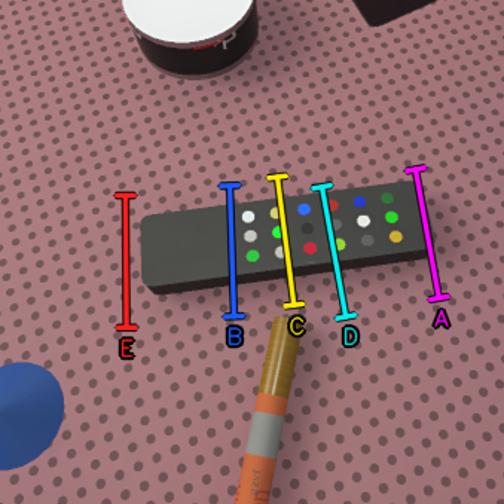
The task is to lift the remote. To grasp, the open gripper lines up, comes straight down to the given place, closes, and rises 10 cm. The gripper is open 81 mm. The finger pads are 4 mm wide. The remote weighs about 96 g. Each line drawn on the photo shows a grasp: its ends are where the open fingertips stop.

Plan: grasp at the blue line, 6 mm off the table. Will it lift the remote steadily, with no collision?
Yes.
